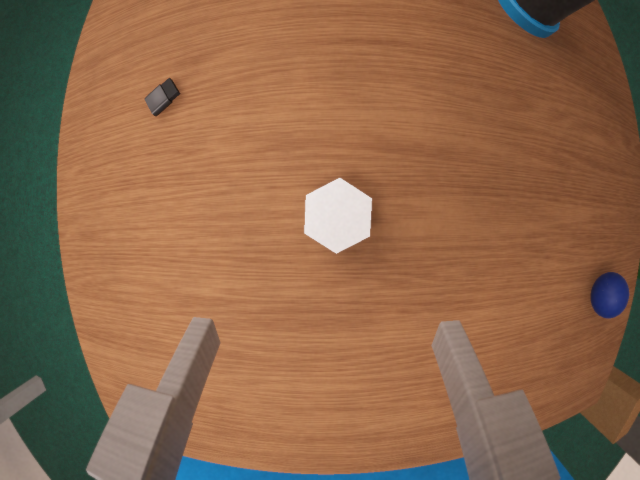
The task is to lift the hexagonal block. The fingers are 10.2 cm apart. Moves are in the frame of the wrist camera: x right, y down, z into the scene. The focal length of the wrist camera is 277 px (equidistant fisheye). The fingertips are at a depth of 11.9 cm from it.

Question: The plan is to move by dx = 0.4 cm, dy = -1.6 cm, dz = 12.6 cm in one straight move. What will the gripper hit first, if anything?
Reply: The table
